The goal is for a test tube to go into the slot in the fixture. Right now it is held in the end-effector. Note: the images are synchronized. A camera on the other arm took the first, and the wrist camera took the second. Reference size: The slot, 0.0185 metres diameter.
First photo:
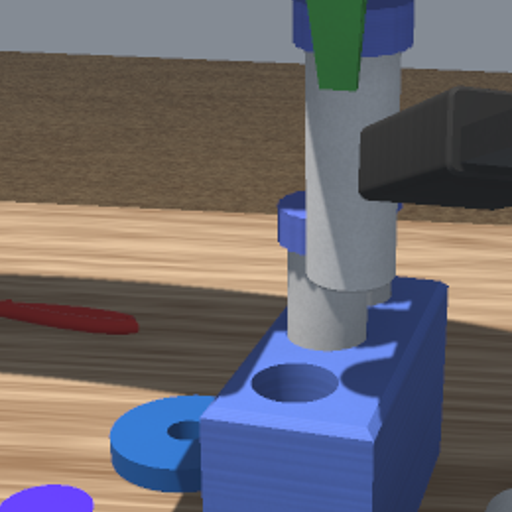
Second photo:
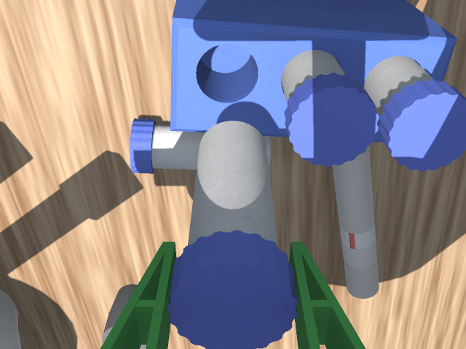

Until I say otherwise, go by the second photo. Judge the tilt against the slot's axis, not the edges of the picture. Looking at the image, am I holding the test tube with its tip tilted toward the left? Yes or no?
No
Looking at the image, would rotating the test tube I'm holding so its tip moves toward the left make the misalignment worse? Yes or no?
No
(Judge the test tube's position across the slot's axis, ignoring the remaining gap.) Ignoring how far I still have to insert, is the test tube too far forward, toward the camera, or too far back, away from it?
It's too far back.
